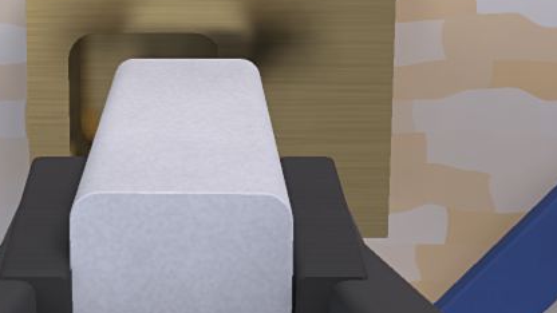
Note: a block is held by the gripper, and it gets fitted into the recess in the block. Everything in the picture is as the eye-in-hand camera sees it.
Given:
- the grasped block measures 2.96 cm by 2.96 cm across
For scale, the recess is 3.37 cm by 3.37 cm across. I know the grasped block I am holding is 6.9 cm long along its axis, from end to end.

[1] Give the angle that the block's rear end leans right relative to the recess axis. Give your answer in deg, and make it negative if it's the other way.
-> -1
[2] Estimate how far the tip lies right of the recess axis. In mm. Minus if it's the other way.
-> 9.2
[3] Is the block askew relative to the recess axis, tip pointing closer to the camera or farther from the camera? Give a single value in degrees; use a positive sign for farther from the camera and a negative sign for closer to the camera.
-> -1
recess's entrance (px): (145, 107)
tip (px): (187, 128)
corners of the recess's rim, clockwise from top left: (67, 32), (222, 33), (221, 180), (70, 180)
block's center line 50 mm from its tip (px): (183, 235)
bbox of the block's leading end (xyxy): [114, 58, 260, 196]
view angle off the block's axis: 19°
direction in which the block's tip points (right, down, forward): [0.02, -0.16, 0.99]
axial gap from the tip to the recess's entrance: 14.3 mm
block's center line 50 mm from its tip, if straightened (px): (187, 232)
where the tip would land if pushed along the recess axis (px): (187, 107)
